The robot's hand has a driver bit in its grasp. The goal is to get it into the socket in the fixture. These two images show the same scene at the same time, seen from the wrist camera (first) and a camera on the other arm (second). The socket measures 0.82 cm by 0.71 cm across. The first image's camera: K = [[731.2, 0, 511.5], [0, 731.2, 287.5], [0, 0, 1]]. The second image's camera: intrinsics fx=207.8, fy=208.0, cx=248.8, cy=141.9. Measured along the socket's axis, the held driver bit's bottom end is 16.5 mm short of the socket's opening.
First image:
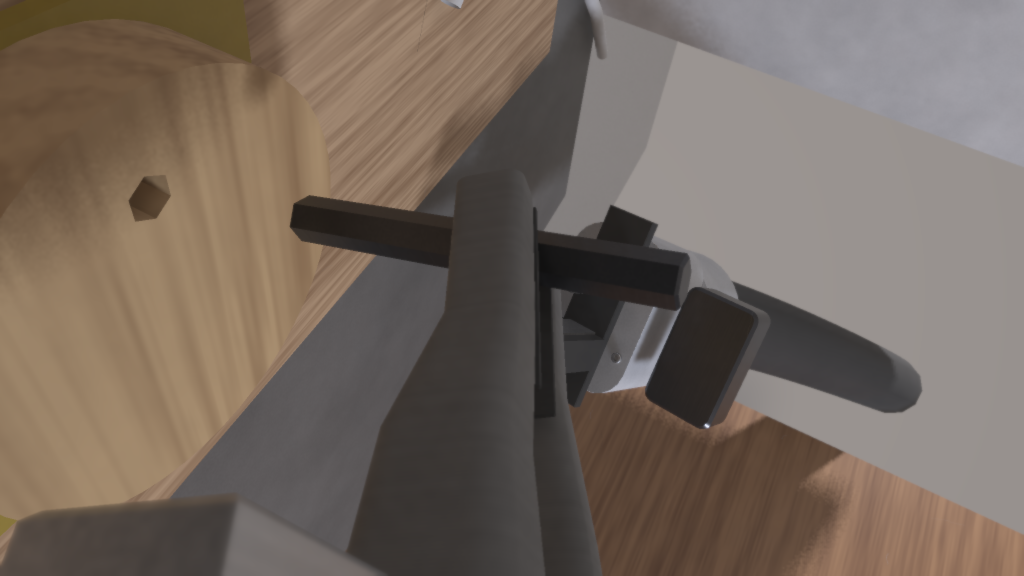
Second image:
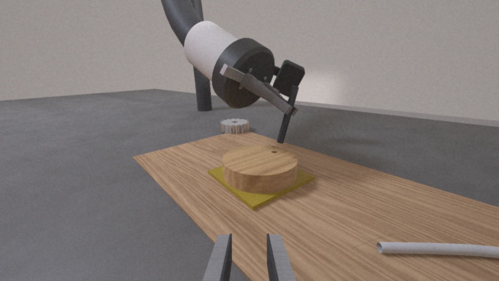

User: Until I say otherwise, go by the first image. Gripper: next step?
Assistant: Tilt the driver bit's back end 12 deg down in the image and 14 deg away from the camera, pivoting on its tip. Roll it 18 deg clockwise, as seen from its back end. Move the driver bit 7.4 mm down in the image and 12.8 mm towards the camera. Then push it straight in.
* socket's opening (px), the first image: (150, 198)
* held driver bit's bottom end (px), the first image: (303, 217)
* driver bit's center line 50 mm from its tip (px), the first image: (595, 267)
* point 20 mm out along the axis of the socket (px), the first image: (260, 251)
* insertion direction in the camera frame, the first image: [-0.89, -0.41, 0.20]
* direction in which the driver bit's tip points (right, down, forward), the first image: [-0.90, -0.17, 0.40]
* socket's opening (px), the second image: (274, 152)
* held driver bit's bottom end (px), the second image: (279, 142)
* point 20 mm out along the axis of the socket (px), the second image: (274, 136)
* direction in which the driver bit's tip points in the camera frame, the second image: [-0.24, 0.96, 0.16]
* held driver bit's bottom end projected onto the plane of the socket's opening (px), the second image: (279, 156)
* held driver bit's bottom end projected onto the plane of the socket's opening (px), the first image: (220, 179)
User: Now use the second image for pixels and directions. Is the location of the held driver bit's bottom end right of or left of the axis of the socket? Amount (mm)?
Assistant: right, 5.7 mm
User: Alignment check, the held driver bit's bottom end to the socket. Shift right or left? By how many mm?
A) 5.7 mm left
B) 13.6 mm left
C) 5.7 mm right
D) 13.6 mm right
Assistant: A
